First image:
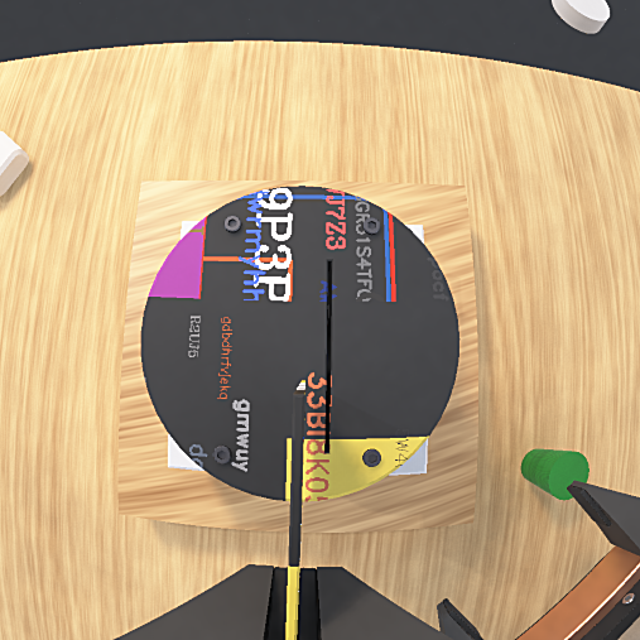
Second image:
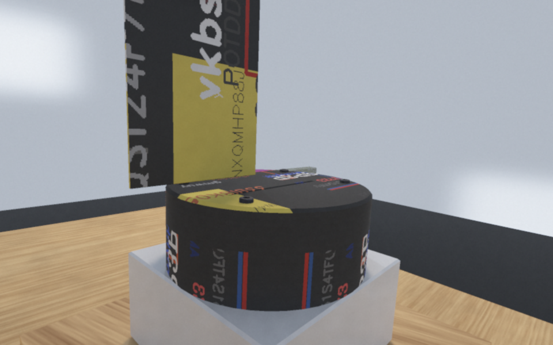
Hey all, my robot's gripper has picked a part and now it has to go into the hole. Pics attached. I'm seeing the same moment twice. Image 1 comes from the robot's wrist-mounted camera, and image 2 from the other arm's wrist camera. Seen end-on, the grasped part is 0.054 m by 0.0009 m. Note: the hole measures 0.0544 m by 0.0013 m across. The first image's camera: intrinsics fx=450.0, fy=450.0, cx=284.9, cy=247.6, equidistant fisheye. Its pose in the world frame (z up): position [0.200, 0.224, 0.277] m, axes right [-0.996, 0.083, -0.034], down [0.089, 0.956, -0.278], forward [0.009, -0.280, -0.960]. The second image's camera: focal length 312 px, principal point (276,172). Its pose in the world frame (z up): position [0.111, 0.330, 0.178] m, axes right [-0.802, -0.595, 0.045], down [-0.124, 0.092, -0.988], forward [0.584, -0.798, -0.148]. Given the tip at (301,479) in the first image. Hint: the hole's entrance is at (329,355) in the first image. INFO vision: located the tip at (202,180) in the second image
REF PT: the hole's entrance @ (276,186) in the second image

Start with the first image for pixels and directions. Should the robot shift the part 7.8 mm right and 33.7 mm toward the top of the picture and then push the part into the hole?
Yes. It's already straight, so go ahead.

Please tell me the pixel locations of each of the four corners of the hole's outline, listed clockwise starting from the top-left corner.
(327,264), (331,264), (329,449), (324,449)

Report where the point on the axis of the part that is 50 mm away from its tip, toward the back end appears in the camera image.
(297,548)

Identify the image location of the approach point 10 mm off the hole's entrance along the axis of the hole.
(331,354)

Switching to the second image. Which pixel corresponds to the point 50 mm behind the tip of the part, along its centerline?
(203,42)

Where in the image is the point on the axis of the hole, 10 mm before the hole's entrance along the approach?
(277,164)

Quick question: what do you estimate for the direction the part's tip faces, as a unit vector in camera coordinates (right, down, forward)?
[-0.04, 0.99, 0.14]

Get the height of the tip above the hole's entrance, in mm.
5.2 mm

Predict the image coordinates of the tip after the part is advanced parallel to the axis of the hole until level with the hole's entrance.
(202,193)

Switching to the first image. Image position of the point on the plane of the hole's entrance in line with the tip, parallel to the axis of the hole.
(301,475)
